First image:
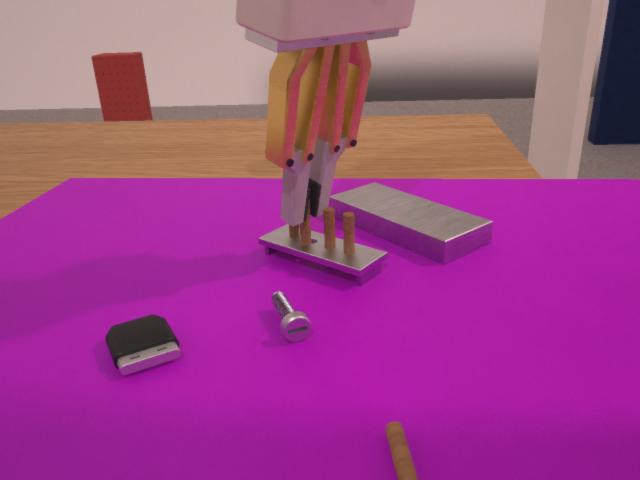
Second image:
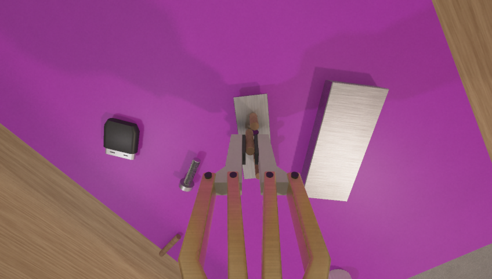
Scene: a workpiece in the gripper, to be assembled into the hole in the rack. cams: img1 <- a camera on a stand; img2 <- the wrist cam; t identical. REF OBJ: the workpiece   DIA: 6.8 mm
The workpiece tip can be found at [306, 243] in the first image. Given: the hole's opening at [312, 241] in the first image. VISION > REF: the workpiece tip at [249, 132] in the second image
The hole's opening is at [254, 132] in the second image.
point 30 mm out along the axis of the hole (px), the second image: [256, 146]
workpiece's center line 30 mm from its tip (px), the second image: [250, 146]
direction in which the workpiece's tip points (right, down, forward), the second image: [0.00, -0.37, 0.93]
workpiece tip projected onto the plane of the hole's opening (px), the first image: [306, 243]
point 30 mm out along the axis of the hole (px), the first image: [309, 197]
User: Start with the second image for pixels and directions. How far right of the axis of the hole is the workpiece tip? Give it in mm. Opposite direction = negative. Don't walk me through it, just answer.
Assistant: -5.0
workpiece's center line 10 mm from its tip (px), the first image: [305, 229]
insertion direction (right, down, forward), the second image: [0.00, -0.37, 0.93]
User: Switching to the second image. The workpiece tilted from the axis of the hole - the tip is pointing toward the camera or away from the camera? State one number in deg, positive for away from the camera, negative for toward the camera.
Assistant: 0
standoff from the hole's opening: 0.1 mm
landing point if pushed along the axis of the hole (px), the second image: [249, 132]
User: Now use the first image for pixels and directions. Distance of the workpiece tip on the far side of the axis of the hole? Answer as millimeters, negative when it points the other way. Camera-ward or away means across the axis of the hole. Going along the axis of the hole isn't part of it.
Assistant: -3.3
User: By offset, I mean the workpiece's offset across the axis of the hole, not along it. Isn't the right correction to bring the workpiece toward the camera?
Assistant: No
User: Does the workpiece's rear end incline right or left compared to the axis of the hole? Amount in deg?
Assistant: 0°
